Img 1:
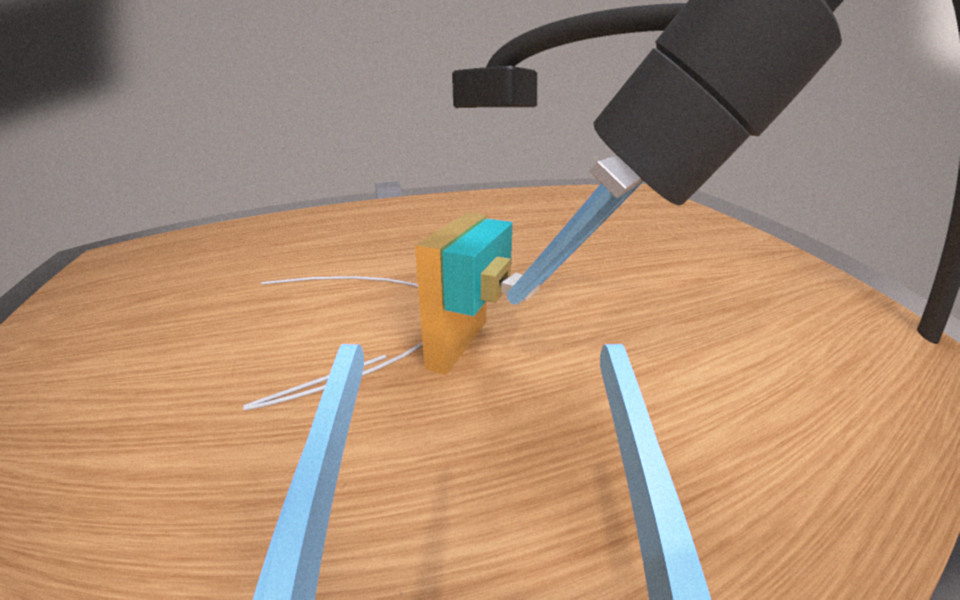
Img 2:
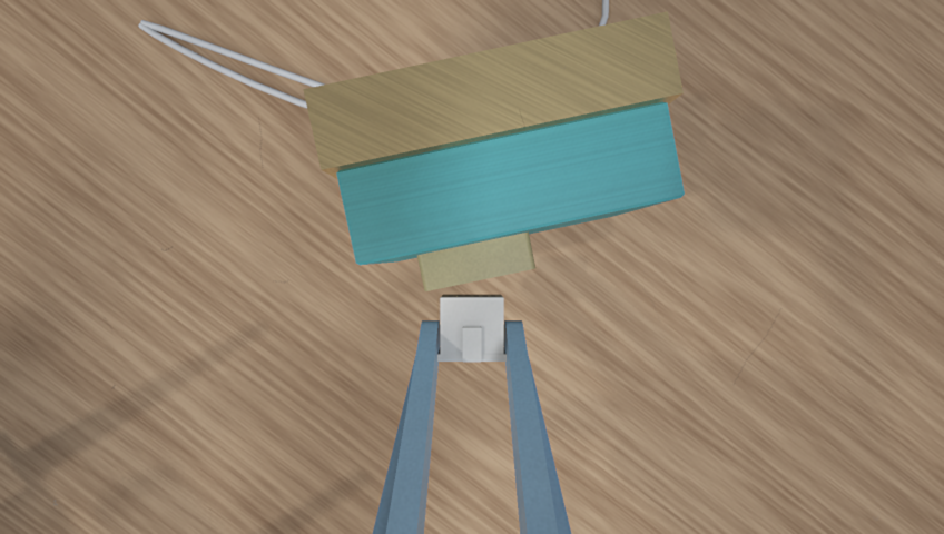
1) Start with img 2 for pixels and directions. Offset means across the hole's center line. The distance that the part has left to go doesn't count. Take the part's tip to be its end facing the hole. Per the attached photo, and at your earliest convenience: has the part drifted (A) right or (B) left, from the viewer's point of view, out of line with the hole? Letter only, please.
B
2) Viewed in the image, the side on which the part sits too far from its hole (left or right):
Left
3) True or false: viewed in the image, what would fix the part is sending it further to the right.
True
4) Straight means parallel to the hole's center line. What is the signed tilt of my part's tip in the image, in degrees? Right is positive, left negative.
11.8°
